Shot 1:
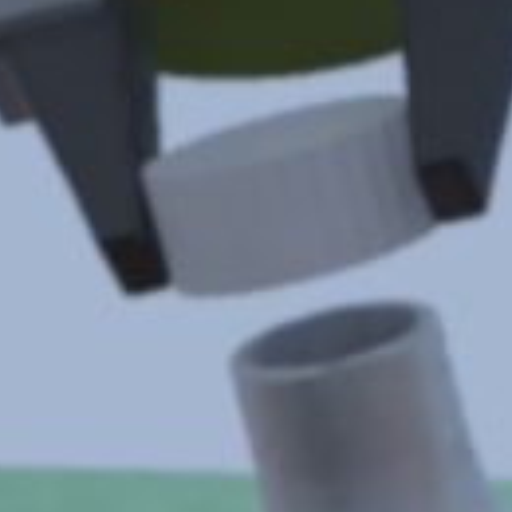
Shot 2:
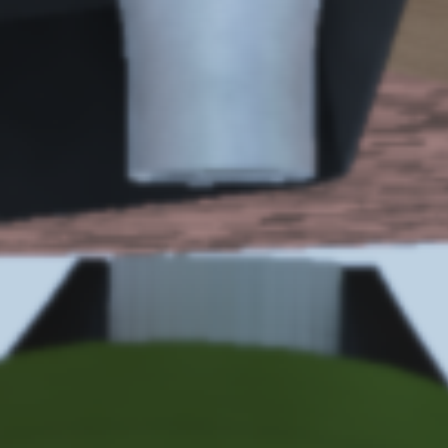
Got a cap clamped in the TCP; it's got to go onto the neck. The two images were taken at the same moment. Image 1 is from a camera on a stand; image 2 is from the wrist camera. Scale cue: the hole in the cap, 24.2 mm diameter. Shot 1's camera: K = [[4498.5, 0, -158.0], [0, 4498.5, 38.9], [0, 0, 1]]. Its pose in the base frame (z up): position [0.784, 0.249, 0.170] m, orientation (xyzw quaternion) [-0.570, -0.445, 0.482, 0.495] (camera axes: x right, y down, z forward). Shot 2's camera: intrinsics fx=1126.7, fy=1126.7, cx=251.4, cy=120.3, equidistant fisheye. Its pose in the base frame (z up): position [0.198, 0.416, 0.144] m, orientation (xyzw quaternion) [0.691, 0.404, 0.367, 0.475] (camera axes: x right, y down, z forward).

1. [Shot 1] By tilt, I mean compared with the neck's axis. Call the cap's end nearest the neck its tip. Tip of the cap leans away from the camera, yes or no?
No

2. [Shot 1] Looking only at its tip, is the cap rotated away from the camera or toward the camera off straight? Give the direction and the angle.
Toward the camera, 4.5°
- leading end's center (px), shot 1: (308, 254)
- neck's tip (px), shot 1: (332, 336)
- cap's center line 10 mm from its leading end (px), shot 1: (283, 163)
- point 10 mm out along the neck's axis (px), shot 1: (310, 247)
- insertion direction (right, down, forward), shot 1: [0.26, 0.95, 0.19]
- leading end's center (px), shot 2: (225, 260)
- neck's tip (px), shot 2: (221, 178)
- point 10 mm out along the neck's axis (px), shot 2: (222, 259)
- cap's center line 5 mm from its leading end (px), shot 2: (225, 300)
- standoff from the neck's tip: 0.0102 m
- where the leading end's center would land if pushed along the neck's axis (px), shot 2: (224, 179)
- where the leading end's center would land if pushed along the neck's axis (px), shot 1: (331, 345)
